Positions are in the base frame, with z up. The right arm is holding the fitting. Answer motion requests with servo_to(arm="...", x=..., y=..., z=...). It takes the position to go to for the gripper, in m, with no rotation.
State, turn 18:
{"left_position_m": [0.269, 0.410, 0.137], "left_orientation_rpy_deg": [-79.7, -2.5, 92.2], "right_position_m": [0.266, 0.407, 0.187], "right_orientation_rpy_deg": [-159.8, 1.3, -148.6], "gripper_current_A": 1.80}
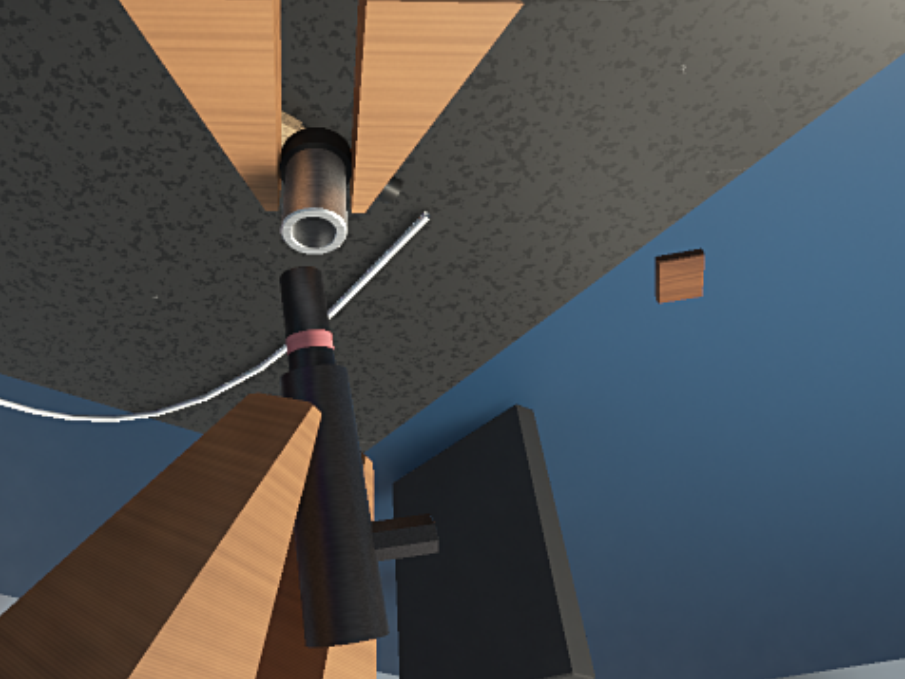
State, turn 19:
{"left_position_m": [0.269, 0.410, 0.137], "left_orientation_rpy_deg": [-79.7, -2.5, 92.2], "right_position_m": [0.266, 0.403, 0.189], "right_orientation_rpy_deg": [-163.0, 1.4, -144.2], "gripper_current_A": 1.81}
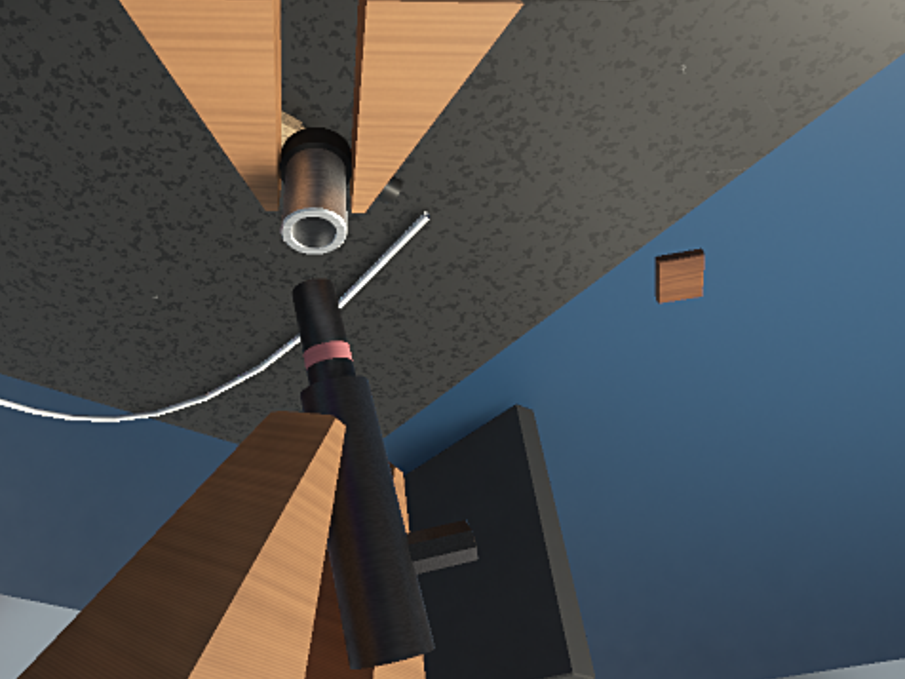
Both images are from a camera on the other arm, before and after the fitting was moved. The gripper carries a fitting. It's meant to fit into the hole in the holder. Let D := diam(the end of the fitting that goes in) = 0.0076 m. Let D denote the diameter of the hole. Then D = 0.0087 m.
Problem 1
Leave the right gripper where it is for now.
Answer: servo_to(arm="right", x=0.266, y=0.403, z=0.189)
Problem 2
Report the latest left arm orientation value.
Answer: [-79.7, -2.5, 92.2]
